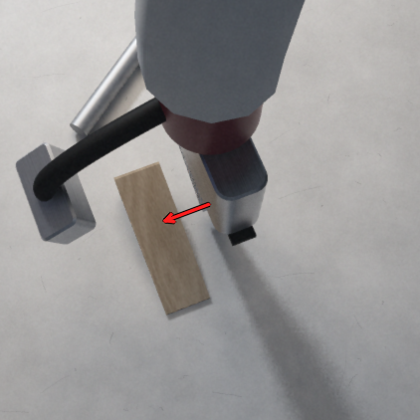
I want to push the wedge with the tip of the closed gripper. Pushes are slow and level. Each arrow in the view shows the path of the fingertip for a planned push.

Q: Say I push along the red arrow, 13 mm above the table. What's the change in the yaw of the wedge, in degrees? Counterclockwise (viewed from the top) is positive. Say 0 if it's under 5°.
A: 0
